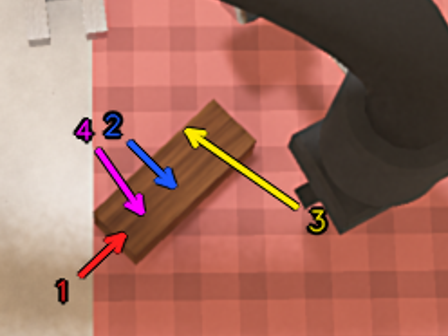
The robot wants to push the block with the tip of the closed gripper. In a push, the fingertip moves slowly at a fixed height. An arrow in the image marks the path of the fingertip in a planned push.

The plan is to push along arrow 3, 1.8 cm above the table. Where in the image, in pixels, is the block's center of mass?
[174, 182]

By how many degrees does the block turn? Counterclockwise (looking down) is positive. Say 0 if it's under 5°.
37
